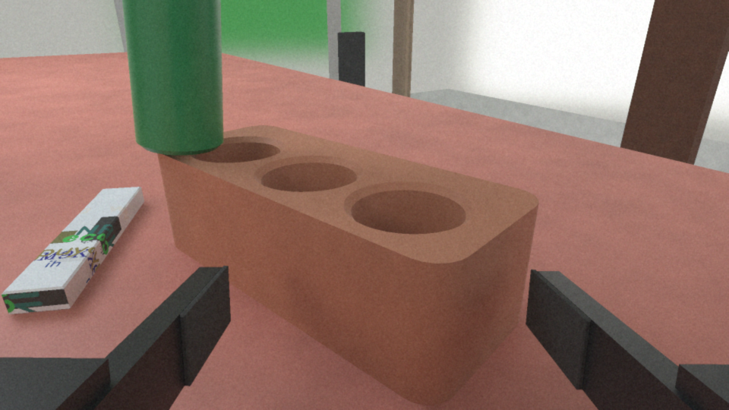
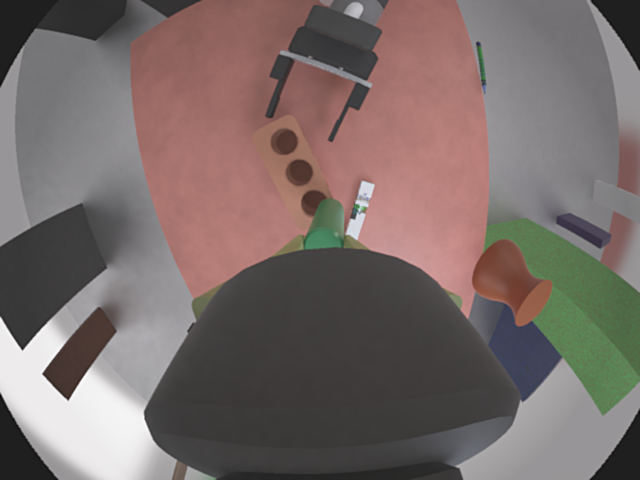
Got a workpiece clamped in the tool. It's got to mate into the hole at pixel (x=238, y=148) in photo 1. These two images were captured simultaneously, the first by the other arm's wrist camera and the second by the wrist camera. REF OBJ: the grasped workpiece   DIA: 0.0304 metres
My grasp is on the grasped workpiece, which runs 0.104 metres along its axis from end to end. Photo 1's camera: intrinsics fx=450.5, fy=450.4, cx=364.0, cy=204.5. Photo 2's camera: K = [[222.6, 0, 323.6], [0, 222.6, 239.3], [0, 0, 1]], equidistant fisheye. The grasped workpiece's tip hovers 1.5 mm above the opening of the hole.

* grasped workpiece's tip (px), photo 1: (181, 145)
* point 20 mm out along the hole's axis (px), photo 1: (232, 94)
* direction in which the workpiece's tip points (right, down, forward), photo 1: [-0.10, 0.92, 0.38]
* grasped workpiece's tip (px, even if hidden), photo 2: (330, 210)
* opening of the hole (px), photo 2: (313, 203)
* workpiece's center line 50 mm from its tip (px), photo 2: (327, 224)
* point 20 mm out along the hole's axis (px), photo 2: (313, 208)
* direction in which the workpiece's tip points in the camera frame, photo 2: [0.08, -0.38, 0.92]
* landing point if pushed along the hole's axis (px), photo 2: (330, 210)
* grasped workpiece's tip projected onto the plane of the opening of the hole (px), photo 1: (182, 148)
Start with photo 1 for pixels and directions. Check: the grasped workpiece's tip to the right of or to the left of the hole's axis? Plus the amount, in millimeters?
left, 20.0 mm
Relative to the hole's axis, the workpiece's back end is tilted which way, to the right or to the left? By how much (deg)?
right, 6°
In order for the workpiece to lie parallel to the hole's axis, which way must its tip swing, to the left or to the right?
right
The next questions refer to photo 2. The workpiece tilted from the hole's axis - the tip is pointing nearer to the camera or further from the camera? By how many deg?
further, 1°
